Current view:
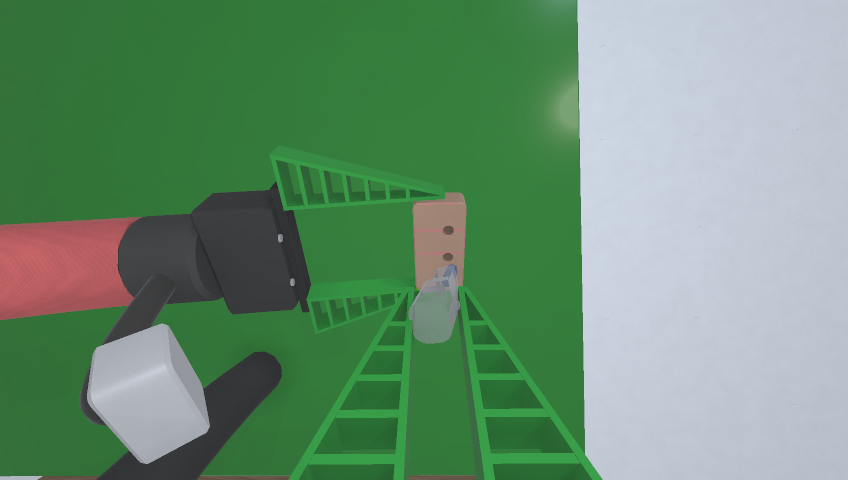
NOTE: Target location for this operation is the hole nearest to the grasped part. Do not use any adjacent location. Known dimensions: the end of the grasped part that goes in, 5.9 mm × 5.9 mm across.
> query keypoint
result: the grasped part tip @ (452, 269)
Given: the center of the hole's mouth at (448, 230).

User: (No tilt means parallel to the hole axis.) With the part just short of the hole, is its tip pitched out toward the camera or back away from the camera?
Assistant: Back away from the camera
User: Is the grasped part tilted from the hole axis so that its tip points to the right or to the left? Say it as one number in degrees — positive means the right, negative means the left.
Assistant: +10
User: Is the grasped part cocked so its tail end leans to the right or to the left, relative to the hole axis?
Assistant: Left
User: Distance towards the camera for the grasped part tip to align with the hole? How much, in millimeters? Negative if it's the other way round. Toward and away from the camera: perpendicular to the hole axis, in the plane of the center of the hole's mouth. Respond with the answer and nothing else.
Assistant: +3.3
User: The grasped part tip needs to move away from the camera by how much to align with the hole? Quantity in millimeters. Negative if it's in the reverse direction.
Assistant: -3.3
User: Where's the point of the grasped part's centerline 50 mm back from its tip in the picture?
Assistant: (435, 310)
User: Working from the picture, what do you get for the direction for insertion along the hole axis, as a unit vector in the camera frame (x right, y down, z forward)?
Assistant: [0.01, -0.51, 0.86]
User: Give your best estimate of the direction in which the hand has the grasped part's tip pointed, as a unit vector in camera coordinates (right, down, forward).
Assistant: [0.22, -0.25, 0.94]
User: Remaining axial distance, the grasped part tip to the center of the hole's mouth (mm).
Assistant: 37.9 mm
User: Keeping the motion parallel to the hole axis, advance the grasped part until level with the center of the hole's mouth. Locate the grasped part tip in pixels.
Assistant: (448, 235)
